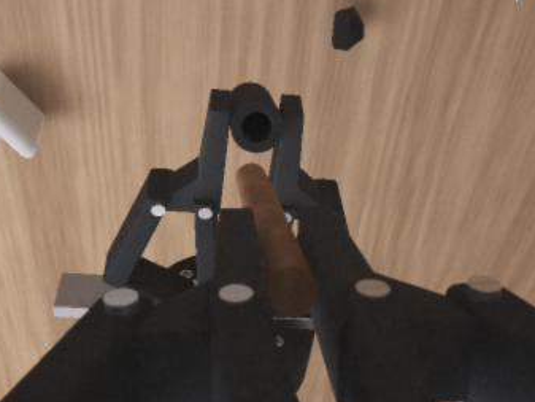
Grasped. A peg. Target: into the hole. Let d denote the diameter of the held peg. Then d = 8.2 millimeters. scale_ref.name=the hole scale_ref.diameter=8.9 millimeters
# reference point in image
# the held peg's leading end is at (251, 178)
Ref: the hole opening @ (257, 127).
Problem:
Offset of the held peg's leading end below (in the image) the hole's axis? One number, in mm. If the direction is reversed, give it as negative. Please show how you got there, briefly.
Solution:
Tip at (251, 178), hole at (257, 127)
Gap along the axis ≈ 25.6 mm
Pushed straight in, it lands at (244, 153)
Its miss has a component of 25.8 px down in the image
Scale that way ≈ 3.29 px/mm
Offset = 25.8 / 3.29 = 7.8 mm
=> 7.8
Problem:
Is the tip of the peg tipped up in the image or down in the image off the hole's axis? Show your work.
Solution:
Tip at (251, 178)
50 mm back along its center line: (272, 236)
If it were straight, that would be at (269, 254)
The difference has a component of 17.3 px up in the image
At about 4.86 px/mm, that's 17.3 / 4.86 = 3.6 mm
Its tail end leans asin(3.6 / 50) = 4° that way, so its tip points down in the image
=> down
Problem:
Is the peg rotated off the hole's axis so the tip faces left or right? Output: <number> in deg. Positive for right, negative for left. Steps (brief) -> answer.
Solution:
Tip at (251, 178)
50 mm back along its center line: (272, 236)
If it were straight, that would be at (269, 254)
The difference has a component of 2.6 px right
At about 5.18 px/mm, that's 2.6 / 5.18 = 0.5 mm
Its tail end leans asin(0.5 / 50) = 1° that way, so its tip points left
=> -1
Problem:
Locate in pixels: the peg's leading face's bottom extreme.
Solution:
(251, 193)
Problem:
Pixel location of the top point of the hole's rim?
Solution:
(257, 112)
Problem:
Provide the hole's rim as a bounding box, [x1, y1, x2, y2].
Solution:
[242, 112, 272, 141]
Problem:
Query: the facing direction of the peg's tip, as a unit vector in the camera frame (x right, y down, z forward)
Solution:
[-0.06, -0.17, 0.98]
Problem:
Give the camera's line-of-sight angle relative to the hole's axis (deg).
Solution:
14 deg
